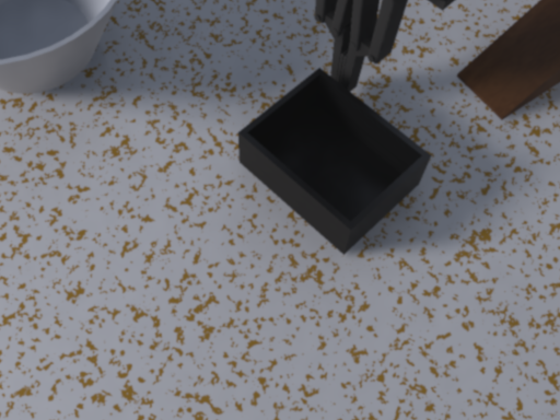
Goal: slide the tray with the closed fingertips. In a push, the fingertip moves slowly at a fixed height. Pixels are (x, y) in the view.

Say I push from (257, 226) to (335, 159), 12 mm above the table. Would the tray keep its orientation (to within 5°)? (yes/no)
yes
